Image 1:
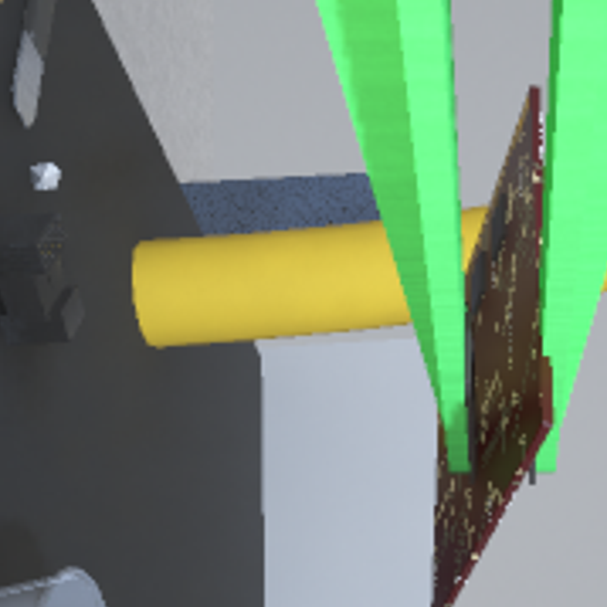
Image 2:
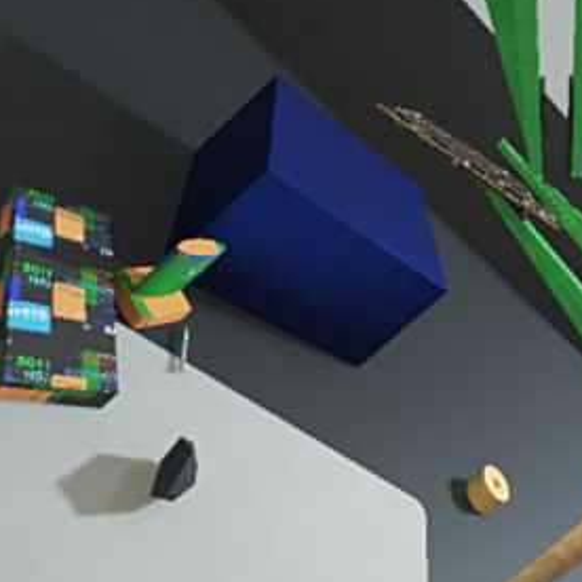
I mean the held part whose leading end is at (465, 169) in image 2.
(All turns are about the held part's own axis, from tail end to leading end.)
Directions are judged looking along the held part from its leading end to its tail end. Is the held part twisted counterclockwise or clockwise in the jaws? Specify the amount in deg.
Counterclockwise, 15°
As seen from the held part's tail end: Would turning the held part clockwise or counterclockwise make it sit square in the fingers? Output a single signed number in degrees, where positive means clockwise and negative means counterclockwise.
-15
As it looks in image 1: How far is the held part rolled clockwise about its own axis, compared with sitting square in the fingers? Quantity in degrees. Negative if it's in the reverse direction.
15
